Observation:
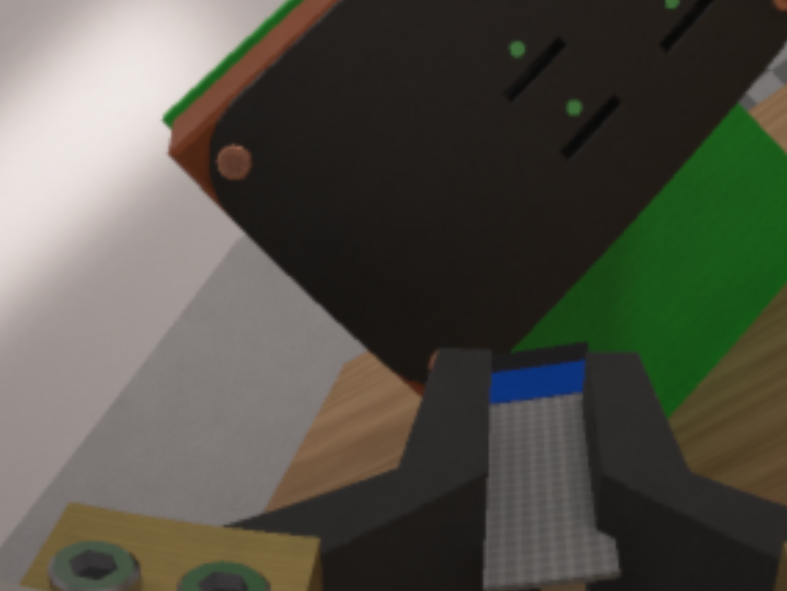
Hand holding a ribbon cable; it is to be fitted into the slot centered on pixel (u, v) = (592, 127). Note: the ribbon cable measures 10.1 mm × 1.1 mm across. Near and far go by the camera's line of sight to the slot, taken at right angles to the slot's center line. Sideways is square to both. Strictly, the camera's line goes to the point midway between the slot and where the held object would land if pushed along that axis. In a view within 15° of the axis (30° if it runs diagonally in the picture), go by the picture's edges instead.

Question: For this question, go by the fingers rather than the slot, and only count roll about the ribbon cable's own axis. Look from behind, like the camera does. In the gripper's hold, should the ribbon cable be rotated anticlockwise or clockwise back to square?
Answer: It should be rotated clockwise by 11 degrees.
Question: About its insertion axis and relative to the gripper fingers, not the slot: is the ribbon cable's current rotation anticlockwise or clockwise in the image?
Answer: anticlockwise
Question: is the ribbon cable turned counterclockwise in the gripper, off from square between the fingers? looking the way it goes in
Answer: yes
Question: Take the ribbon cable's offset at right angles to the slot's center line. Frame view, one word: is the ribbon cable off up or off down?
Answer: down
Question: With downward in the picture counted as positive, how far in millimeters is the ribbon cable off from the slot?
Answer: +27.1 mm
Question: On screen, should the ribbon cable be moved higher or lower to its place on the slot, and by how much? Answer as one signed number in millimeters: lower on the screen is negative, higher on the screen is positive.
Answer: +27.1 mm
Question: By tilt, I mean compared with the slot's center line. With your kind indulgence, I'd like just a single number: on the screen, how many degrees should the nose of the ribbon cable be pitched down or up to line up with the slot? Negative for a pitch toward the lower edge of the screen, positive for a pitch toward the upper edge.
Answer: -20°
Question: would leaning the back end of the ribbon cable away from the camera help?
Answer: yes
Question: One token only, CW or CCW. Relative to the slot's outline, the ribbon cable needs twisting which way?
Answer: CCW
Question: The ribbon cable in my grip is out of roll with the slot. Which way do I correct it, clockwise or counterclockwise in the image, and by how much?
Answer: Counterclockwise, by 34°.
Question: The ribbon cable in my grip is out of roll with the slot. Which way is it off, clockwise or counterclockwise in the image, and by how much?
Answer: Clockwise, by 34°.
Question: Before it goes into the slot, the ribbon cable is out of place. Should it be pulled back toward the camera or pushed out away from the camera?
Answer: Pushed out
